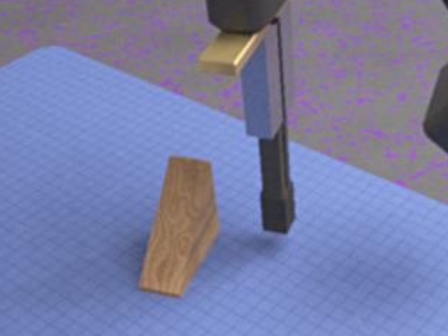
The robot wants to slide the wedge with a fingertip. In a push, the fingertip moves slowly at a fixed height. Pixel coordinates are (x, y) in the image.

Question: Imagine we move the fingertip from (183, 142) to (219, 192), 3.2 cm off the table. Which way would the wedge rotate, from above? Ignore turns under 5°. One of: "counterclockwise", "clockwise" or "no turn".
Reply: clockwise
